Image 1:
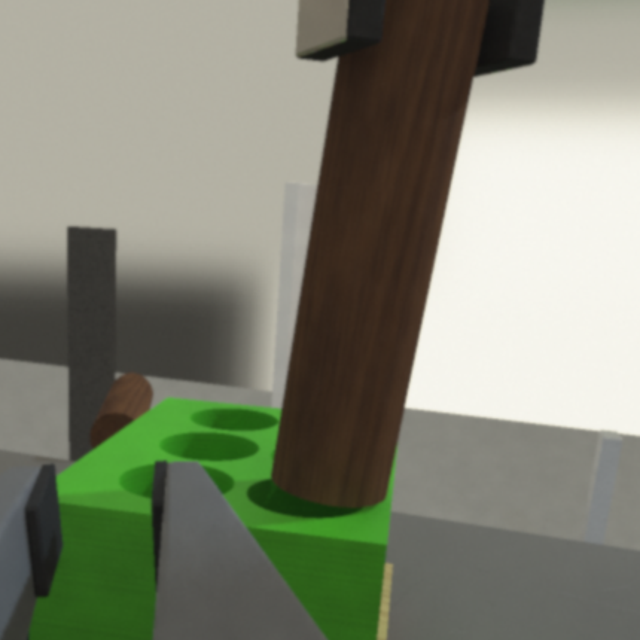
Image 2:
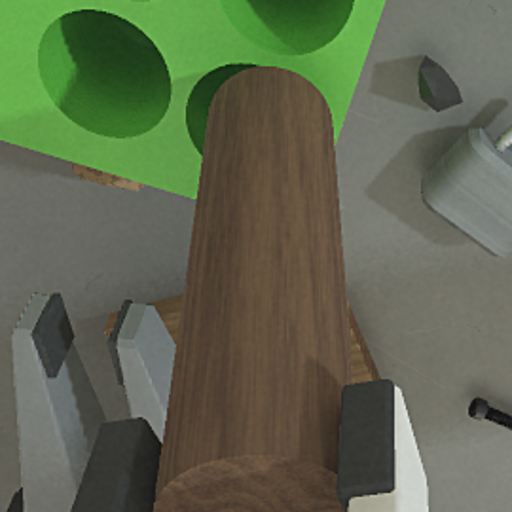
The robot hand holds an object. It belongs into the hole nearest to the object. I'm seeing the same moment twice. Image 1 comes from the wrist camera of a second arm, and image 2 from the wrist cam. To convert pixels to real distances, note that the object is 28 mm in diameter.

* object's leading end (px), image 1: (328,483)
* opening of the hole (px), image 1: (306,496)
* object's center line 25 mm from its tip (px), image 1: (346,383)
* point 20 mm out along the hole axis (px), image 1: (312,415)
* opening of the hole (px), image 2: (248,125)
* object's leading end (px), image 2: (271,126)
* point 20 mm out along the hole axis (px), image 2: (237,169)
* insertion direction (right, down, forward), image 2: [0.00, -0.70, 0.71]
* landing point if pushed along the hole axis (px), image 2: (272,121)
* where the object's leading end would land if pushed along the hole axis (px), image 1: (327,494)

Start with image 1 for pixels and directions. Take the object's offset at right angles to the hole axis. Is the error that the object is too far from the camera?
Yes

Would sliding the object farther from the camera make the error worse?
Yes

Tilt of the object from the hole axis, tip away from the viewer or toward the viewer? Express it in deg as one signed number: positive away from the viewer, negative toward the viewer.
1

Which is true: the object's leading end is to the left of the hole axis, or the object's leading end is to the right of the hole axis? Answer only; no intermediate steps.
right
